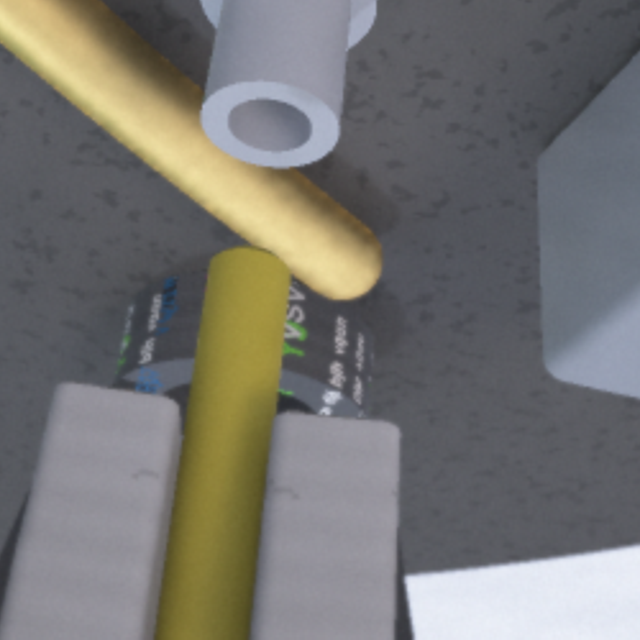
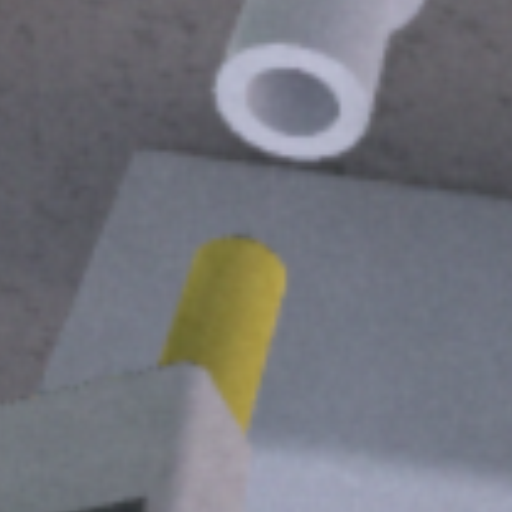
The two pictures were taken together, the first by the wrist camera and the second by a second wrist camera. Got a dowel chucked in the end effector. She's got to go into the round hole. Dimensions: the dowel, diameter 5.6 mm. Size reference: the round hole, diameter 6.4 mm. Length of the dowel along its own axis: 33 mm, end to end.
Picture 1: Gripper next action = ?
It's lined up and straight, so slide it straight in.
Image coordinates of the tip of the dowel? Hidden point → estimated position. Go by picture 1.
(251, 260)
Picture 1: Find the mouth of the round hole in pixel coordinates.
(269, 125)
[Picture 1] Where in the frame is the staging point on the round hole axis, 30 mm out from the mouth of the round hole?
(220, 498)
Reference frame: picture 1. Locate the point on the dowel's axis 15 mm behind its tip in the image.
(225, 455)
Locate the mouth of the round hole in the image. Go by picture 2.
(291, 102)
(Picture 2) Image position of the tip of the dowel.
(243, 257)
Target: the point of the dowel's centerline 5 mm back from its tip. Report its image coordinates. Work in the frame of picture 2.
(220, 333)
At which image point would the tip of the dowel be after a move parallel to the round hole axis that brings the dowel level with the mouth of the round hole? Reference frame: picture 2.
(289, 103)
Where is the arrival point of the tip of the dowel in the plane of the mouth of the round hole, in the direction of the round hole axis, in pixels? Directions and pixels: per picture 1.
(270, 127)
